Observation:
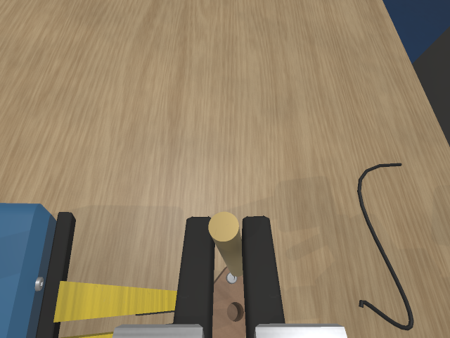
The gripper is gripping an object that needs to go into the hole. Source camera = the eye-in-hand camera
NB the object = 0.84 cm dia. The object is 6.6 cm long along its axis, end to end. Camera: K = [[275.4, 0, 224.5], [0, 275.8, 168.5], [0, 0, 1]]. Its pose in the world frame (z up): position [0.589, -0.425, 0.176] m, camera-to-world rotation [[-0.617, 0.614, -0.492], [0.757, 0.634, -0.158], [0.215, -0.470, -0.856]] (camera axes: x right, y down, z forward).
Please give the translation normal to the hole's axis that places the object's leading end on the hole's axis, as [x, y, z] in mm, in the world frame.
[10.7, 15.8, 0.0]
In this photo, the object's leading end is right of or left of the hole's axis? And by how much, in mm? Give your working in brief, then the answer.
Tip at (237, 267), hole at (235, 311)
Gap along the axis ≈ 26.7 mm
Pushed straight in, it lands at (225, 275)
Its miss has a component of 9.7 px left
Scale that way ≈ 1.76 px/mm
Offset = 9.7 / 1.76 = 5.5 mm
Answer: Left, 5.5 mm
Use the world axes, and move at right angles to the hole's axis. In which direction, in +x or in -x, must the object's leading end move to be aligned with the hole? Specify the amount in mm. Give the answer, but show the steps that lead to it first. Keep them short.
Move right ≈ 5.5 mm, along [-0.63, 0.78, 0.00]
Move down in the image ≈ 18.3 mm, along [0.78, 0.63, 0.00]
x: 5.5 × -0.63 + 18.3 × 0.78 = 10.8 mm
Answer: +x, 10.8 mm
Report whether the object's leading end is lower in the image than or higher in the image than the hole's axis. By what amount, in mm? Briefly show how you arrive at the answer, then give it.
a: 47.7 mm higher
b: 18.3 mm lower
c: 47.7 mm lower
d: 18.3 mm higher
Tip at (237, 267), hole at (235, 311)
Gap along the axis ≈ 26.7 mm
Pushed straight in, it lands at (225, 275)
Its miss has a component of 36.2 px up in the image
Scale that way ≈ 1.98 px/mm
Offset = 36.2 / 1.98 = 18.3 mm
Answer: d
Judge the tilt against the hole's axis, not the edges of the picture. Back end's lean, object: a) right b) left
b
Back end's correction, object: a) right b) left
a
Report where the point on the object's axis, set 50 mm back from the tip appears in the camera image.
(228, 241)
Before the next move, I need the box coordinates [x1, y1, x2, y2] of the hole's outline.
[226, 302, 243, 321]
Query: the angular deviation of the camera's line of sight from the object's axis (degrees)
10 deg
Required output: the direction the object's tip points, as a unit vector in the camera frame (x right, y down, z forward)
[0.10, 0.48, 0.87]
